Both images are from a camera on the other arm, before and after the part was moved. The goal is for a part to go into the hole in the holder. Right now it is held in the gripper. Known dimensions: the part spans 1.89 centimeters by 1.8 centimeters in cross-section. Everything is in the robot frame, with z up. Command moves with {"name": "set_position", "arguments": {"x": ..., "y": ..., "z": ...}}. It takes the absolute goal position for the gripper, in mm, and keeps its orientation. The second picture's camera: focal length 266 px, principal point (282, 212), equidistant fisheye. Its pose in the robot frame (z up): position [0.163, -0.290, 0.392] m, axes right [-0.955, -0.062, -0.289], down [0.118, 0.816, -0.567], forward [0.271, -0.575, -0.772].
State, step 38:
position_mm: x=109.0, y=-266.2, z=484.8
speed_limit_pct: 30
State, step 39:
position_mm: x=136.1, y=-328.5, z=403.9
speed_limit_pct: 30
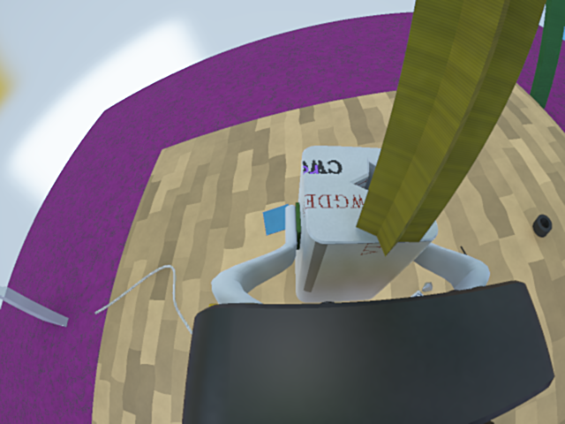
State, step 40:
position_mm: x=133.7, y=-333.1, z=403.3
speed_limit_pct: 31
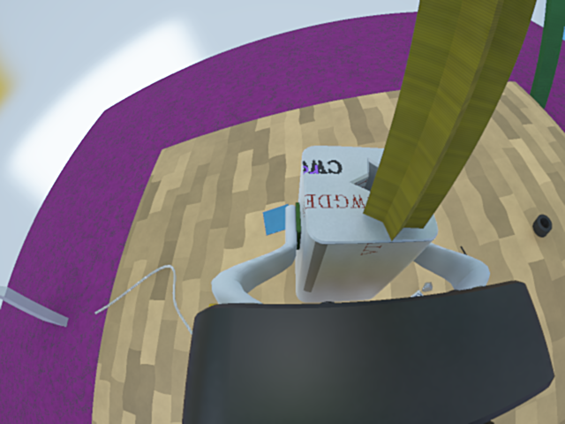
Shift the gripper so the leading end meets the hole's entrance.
{"name": "set_position", "arguments": {"x": 134.4, "y": -345.2, "z": 402.8}}
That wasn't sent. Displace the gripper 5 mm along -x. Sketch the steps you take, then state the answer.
Now at x=133.7, y=-333.1, z=403.3
Move by x=-5.0, y=0.0, z=0.0
x: 133.7 - 5.0 = 128.7
y: -333.1 + 0.0 = -333.1
z: 403.3 + 0.0 = 403.3
Final answer: {"name": "set_position", "arguments": {"x": 128.7, "y": -333.1, "z": 403.3}}
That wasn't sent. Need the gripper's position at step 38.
x=109.0, y=-266.2, z=484.8
